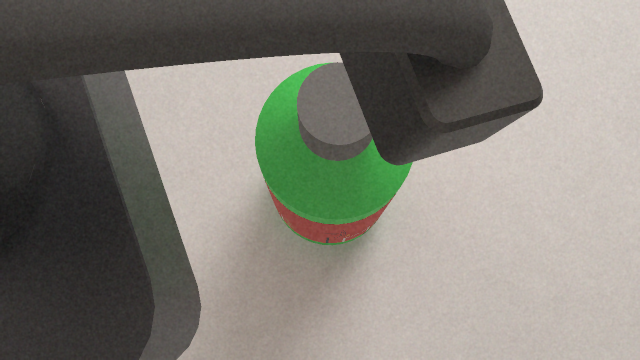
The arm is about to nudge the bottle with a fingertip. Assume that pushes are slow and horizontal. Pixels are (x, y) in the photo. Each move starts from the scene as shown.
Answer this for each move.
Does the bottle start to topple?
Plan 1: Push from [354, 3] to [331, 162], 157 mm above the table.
Yes.
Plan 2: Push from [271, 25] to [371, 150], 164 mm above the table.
Yes.
